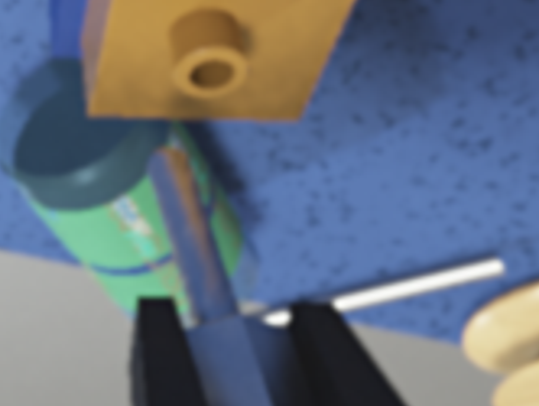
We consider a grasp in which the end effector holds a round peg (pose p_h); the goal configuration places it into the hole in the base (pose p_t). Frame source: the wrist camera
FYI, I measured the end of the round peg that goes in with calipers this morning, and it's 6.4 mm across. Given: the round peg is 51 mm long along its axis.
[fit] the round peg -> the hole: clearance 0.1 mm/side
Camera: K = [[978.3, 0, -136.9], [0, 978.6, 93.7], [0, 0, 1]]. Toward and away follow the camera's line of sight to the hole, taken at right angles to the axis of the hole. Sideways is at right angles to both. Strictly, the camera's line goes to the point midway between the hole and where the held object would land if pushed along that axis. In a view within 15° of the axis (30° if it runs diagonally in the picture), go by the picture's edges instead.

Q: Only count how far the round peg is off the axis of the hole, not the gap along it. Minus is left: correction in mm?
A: 9 mm
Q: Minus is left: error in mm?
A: -9 mm
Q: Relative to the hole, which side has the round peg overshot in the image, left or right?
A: Left
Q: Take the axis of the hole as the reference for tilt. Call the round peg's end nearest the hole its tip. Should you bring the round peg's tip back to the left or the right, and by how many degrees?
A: The right, 7°
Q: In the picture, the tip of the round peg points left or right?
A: left
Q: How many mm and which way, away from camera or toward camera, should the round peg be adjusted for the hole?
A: 7 mm toward the camera.
